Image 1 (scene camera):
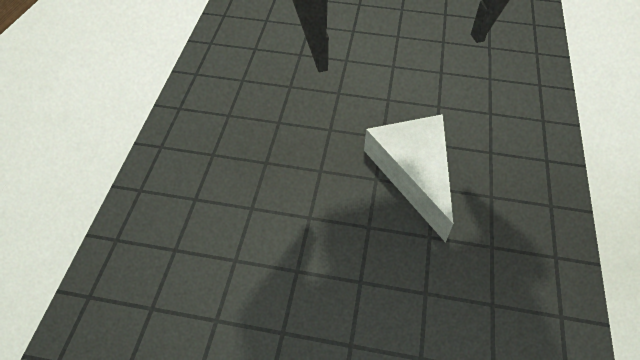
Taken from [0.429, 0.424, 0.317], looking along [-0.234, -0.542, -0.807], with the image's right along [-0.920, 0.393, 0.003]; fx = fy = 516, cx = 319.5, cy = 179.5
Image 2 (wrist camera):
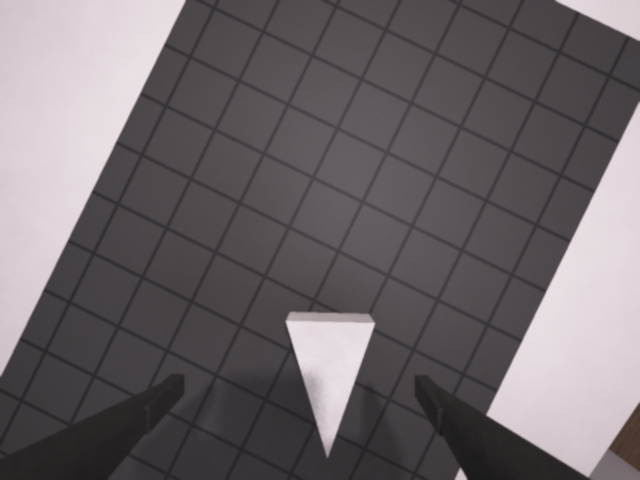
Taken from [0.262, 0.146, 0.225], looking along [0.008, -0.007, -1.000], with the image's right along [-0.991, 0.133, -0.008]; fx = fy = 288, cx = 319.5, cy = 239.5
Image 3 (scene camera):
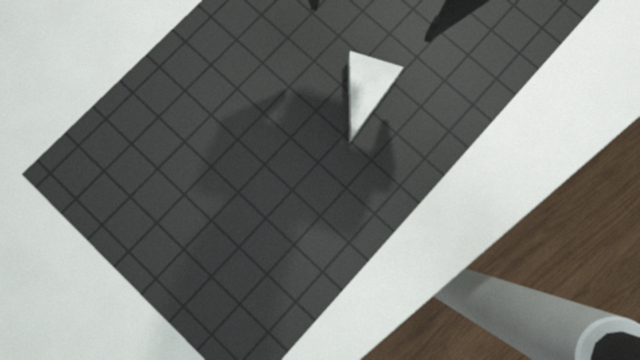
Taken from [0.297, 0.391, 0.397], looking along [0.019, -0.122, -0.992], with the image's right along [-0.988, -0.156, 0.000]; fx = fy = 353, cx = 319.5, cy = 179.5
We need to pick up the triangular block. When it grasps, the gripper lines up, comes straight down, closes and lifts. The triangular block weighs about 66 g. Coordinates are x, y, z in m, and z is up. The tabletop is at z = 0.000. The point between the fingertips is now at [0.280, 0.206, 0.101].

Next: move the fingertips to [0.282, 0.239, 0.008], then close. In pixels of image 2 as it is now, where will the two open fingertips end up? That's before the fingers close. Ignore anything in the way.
[246, 366] and [377, 366]

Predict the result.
It's held firmly, and lifts cleanly.
